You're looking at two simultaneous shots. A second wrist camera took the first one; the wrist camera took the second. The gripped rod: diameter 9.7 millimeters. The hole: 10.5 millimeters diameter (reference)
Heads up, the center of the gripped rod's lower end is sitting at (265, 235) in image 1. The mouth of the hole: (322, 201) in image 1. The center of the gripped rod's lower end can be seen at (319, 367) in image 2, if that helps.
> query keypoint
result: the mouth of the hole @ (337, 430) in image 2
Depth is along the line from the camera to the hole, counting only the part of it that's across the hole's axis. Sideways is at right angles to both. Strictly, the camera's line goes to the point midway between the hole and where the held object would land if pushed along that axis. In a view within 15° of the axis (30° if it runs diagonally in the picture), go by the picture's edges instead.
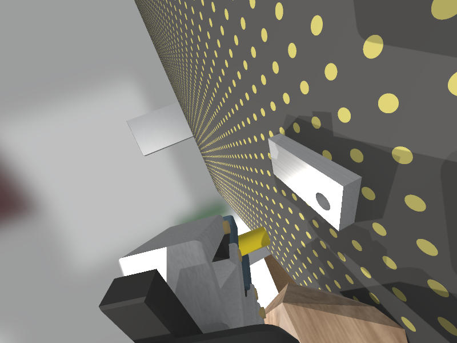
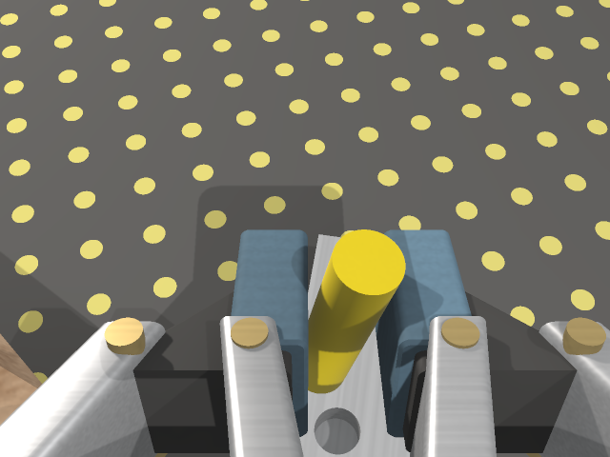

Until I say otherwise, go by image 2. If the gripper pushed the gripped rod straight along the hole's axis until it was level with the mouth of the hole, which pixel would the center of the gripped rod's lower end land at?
(316, 422)
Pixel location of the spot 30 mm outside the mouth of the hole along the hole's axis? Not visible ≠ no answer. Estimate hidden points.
(344, 386)
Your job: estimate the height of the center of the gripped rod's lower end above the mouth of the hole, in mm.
34.7
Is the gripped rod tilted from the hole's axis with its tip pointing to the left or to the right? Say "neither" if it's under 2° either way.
left
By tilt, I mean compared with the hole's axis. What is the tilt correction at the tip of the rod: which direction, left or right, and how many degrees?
Right, 8°
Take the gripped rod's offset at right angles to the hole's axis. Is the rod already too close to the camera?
No
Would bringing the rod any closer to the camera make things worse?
No
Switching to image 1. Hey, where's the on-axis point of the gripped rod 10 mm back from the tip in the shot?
(247, 242)
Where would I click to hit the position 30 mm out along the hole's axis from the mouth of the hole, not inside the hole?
(273, 227)
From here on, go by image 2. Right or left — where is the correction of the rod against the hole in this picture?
Right
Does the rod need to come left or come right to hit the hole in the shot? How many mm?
Right, 4.8 mm
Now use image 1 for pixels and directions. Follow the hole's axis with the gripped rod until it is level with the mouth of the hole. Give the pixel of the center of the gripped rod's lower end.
(320, 206)
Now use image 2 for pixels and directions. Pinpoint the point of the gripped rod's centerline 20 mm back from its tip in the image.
(340, 323)
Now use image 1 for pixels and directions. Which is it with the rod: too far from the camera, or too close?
Too far from the camera, 4.6 mm.
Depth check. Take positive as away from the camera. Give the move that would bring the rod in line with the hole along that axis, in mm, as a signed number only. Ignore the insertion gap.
-4.6
